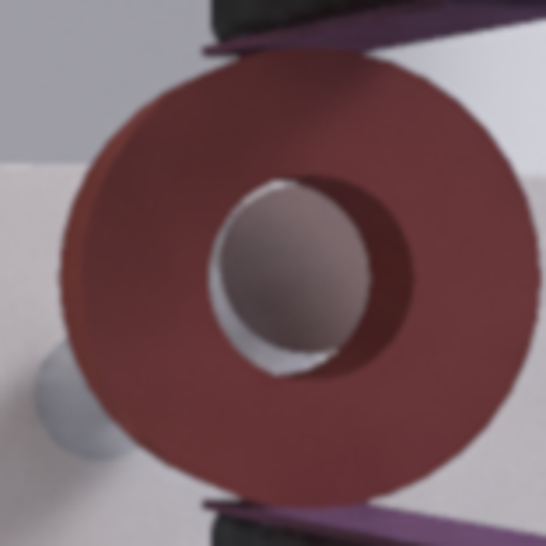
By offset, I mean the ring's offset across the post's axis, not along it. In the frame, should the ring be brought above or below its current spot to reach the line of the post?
Above
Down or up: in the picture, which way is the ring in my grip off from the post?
down
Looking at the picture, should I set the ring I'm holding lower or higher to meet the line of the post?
higher
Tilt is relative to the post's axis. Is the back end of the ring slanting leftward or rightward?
It slants leftward.
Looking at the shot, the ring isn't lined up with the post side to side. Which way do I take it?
Right
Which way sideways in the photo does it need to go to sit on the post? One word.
right
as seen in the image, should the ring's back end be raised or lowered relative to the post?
it should be raised.
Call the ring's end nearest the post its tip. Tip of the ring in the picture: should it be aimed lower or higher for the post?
lower
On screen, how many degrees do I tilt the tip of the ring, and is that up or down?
12.0°, down
